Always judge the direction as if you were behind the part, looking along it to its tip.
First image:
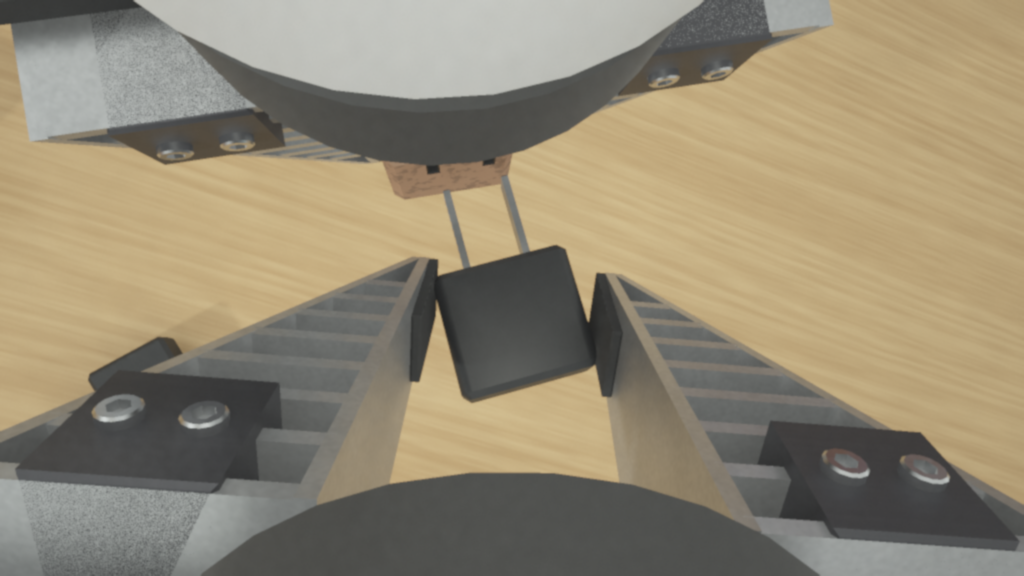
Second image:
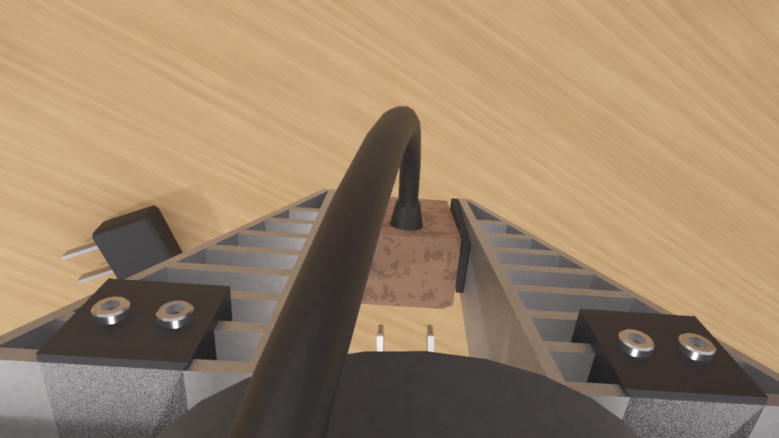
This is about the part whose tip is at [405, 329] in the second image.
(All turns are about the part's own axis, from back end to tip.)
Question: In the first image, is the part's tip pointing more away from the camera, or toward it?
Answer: away
